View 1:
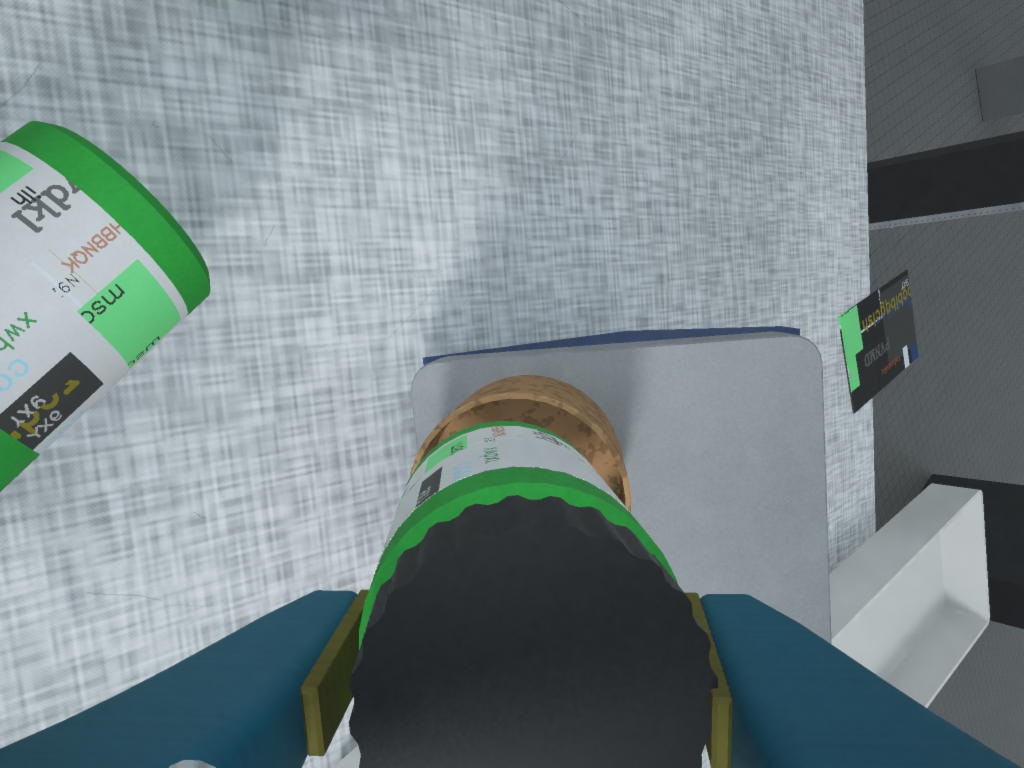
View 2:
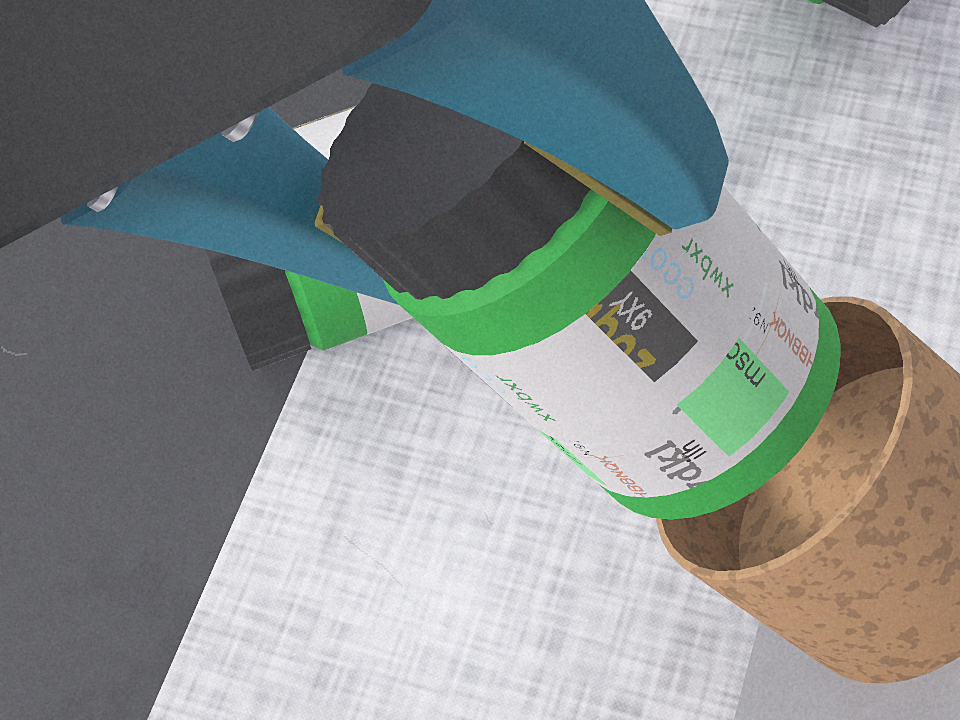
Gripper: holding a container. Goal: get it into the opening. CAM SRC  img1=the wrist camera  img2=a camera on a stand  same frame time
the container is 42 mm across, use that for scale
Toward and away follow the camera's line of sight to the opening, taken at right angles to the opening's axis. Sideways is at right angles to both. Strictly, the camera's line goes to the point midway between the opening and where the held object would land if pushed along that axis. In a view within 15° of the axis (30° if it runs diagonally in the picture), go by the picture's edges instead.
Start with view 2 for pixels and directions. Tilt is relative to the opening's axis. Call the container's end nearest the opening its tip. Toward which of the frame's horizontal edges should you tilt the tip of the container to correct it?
Toward the top edge

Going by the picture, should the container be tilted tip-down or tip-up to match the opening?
tip-up

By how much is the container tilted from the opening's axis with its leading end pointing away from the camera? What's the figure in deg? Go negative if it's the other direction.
+7

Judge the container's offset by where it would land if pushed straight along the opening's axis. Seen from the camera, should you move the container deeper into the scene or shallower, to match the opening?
Shallower

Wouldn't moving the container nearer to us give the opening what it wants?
Yes
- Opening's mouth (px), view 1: (517, 504)
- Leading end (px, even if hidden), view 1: (503, 521)
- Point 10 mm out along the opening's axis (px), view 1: (512, 519)
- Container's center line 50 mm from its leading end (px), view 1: (523, 633)
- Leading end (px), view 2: (719, 402)
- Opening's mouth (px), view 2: (774, 432)
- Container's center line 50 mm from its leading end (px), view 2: (518, 196)
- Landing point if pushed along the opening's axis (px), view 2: (764, 436)
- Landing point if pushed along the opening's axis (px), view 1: (508, 507)
